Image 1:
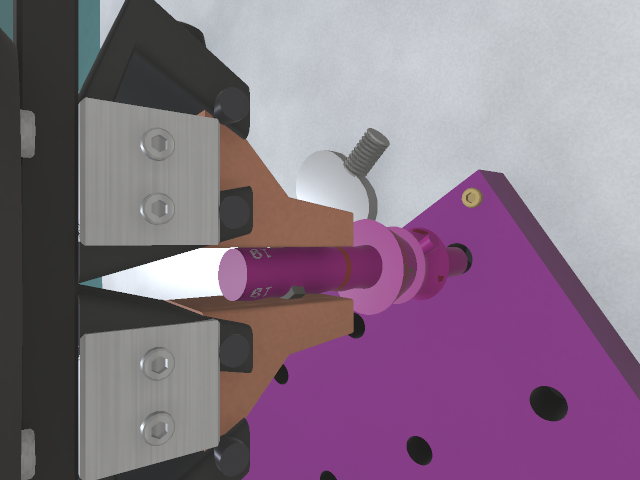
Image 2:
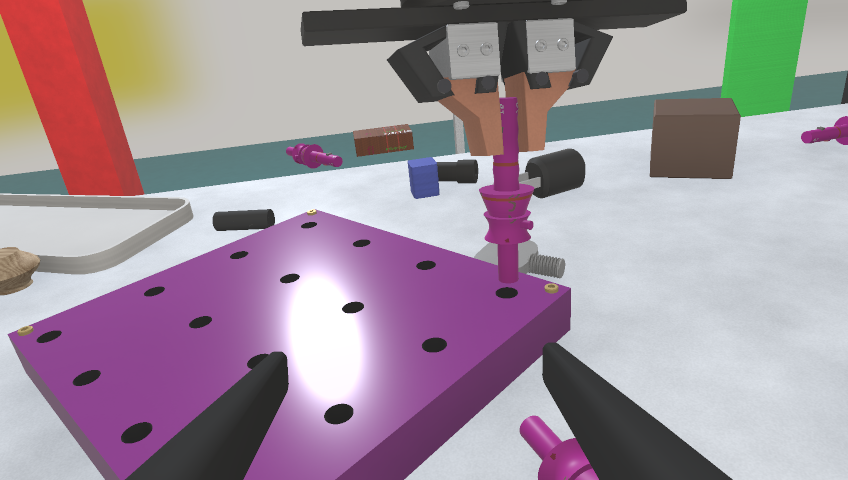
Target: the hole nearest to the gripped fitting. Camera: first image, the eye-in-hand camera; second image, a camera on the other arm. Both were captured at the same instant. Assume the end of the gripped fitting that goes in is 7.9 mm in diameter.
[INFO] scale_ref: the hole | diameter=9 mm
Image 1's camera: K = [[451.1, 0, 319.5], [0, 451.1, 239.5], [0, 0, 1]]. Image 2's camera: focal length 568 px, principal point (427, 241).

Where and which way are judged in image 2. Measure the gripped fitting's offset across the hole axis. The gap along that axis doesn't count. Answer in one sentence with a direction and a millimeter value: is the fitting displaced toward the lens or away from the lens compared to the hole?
It is displaced 2.3 mm toward the lens.
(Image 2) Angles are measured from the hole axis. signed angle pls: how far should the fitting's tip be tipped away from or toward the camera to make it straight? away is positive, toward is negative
+8°
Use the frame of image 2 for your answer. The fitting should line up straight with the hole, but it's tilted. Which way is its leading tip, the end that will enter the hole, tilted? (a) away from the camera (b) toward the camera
b
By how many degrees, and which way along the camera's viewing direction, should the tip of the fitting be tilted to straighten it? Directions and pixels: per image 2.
8° away from the camera
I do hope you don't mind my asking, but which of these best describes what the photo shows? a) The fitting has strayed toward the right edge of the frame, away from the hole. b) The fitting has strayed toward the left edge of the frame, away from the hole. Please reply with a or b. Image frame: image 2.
a
